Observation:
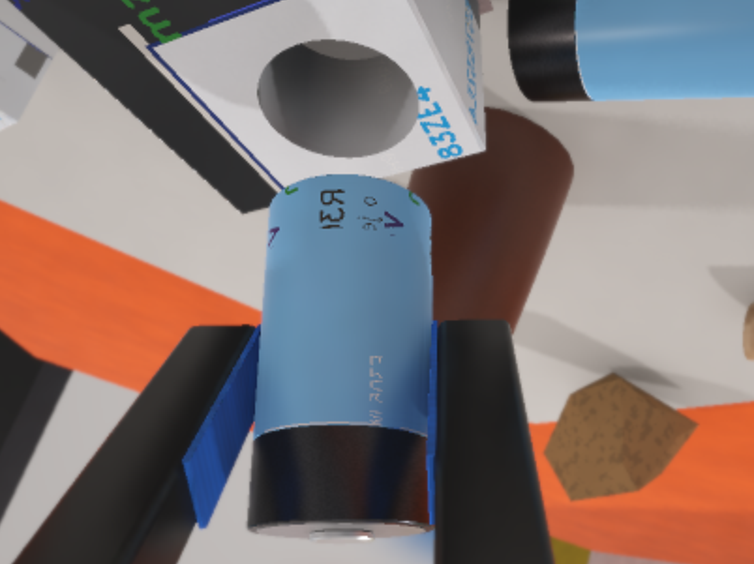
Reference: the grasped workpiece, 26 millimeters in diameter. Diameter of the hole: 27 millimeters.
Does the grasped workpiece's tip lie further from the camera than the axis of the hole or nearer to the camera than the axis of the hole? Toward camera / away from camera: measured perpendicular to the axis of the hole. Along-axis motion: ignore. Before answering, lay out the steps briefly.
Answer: Leading end at [351, 217], hole at [339, 104]
Gap along the axis ≈ 20.1 mm
Pushed straight in, it lands at [355, 121]
Its miss has a component of 14.8 px further from the camera
Scale that way ≈ 4.18 px/mm
Offset = 14.8 / 4.18 = 3.5 mm
=> further
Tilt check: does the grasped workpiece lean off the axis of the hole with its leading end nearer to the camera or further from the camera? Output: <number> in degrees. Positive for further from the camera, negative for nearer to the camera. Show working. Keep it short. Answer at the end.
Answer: If it were straight, the grasped workpiece would be seen about 55° from end-on
It's seen about 60° from end-on
Its back end leans 60 - 55 = 5° further from the camera, so its leading end points nearer to the camera
=> -5
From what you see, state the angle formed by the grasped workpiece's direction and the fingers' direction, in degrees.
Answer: 43
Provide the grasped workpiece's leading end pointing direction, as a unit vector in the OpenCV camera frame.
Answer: [-0.02, -0.95, 0.32]
